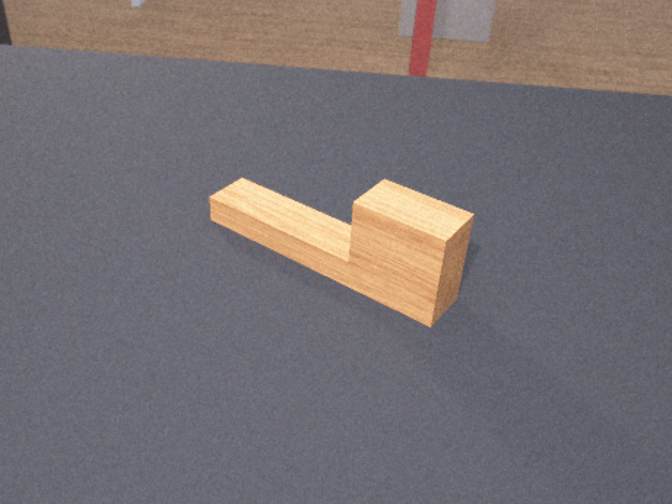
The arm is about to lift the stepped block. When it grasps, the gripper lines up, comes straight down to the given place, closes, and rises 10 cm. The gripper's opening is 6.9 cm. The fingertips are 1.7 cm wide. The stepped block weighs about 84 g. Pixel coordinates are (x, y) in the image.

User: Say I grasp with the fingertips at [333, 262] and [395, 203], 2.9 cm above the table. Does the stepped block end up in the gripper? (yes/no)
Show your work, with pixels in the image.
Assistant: Way in: clear.
The fingers overlap it by 2.7 cm from their tips.
Width at the pads: 3.0 cm
Once gripped, the pads press on it head-on.
Weight: about 84 g
Center of mass: [360, 242], 0.4 cm horizontally from the middle of where it's gripped
The pads can hold that.
Answer: yes
